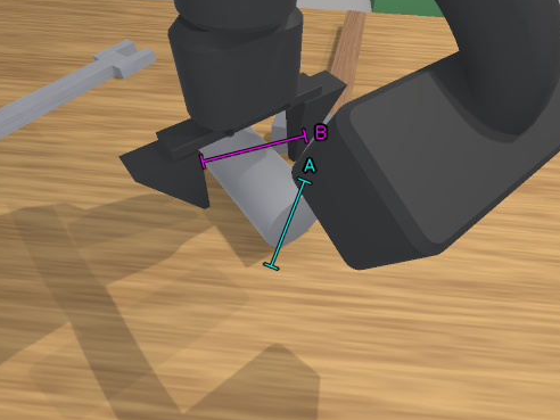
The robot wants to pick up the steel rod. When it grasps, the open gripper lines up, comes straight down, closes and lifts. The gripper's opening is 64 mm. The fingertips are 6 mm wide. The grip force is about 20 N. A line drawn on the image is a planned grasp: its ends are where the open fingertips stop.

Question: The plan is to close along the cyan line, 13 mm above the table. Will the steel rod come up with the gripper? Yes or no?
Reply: No
